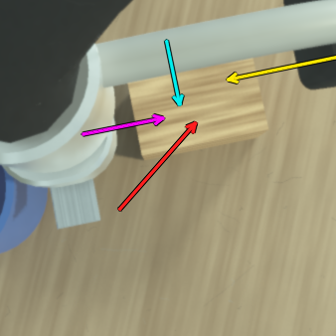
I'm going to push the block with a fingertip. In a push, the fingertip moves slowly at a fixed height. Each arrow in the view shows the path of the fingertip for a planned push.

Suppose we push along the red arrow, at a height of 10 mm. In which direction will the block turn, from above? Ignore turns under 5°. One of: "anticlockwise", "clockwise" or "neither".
clockwise
